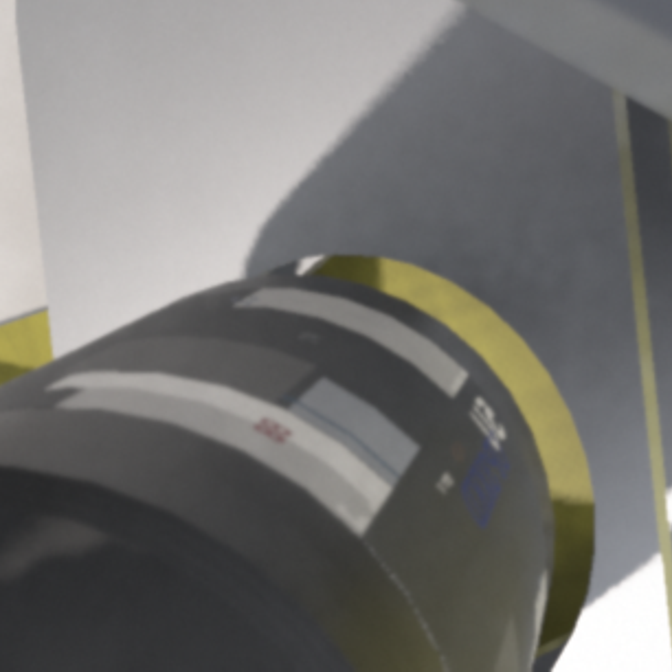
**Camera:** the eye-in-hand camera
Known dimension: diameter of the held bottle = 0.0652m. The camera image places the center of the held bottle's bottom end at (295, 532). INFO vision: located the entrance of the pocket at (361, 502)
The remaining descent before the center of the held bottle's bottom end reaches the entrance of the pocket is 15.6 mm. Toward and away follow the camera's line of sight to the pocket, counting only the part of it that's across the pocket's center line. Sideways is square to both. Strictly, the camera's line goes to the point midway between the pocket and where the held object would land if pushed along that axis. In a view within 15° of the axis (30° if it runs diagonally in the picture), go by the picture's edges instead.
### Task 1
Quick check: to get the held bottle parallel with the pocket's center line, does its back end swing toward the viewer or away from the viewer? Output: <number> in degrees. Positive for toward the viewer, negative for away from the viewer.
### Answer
-15
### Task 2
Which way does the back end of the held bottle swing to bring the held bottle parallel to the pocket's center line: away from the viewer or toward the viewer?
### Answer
Away
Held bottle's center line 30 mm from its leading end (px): (212, 634)
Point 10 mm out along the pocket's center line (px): (321, 530)
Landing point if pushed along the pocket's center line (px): (359, 487)
